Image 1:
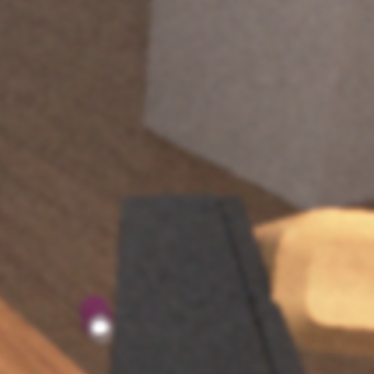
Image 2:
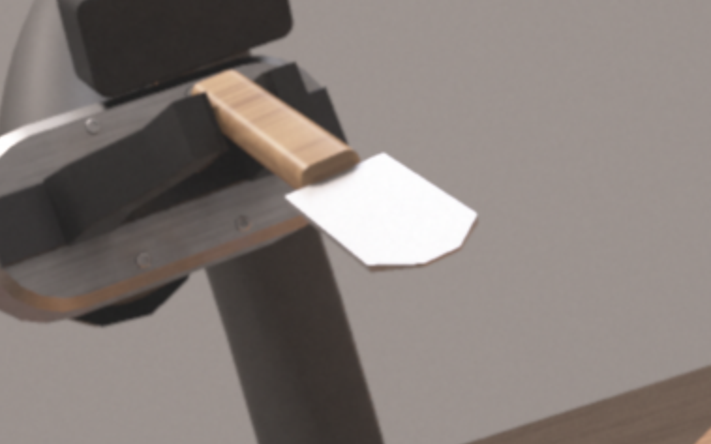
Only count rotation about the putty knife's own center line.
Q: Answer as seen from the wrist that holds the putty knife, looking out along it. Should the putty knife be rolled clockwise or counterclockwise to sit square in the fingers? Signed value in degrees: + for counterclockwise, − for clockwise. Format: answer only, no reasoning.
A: 5.6

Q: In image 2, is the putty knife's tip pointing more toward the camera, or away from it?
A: toward

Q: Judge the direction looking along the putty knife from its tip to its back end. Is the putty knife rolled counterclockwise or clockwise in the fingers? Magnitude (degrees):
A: 5.6° counterclockwise

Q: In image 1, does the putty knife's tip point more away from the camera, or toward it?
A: away

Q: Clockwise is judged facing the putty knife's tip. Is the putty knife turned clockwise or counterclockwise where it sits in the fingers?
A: counterclockwise
